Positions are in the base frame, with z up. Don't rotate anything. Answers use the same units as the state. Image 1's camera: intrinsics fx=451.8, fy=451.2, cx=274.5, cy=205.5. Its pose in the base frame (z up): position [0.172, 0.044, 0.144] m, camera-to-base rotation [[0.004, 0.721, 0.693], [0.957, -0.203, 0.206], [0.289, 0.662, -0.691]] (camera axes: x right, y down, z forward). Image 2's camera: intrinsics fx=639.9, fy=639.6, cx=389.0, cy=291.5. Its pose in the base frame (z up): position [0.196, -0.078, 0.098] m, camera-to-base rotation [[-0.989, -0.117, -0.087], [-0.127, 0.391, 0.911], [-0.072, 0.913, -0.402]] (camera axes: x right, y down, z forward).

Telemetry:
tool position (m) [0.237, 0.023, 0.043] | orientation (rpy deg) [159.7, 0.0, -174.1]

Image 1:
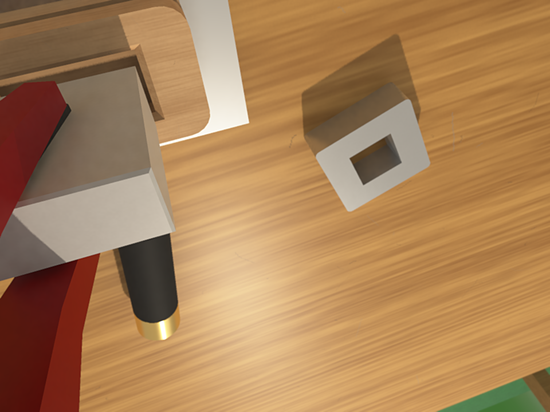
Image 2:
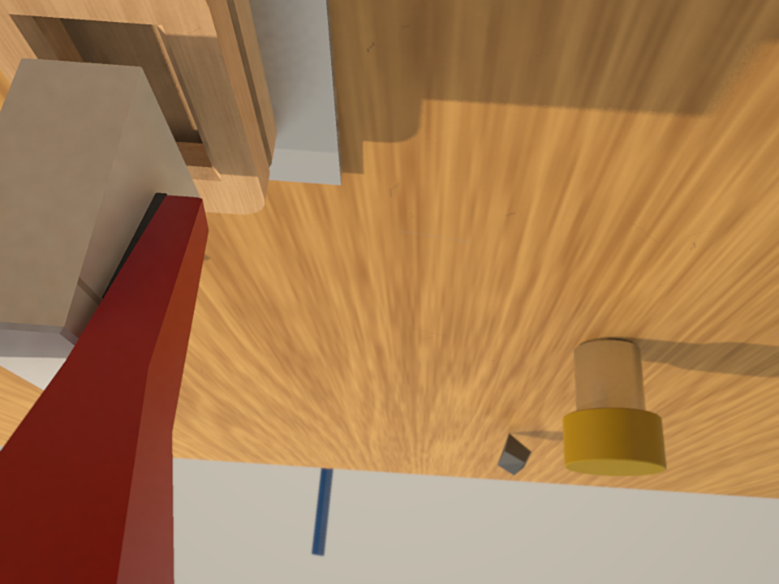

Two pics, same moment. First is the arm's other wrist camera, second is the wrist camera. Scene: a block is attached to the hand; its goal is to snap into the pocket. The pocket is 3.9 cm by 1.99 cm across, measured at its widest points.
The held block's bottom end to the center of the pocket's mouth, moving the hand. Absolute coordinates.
[0.237, 0.023, 0.037]
